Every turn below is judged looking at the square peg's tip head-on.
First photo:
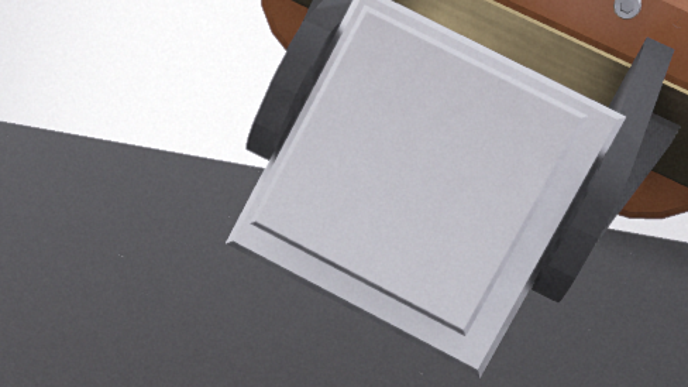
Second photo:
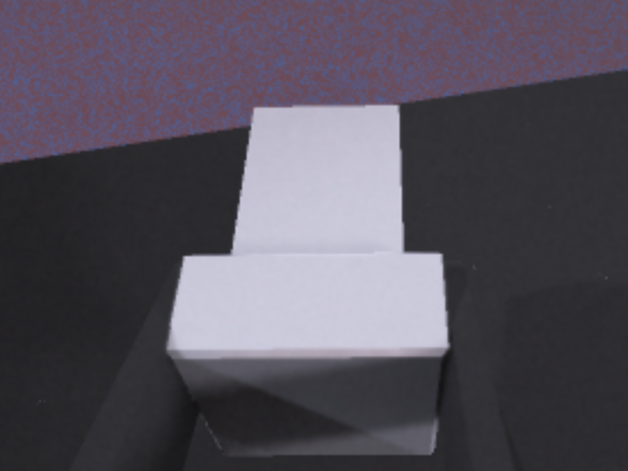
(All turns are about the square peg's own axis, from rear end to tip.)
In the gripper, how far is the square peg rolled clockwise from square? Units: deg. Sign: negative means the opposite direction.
+1
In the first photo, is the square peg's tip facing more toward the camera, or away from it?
toward
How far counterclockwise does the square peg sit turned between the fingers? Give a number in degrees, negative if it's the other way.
-1
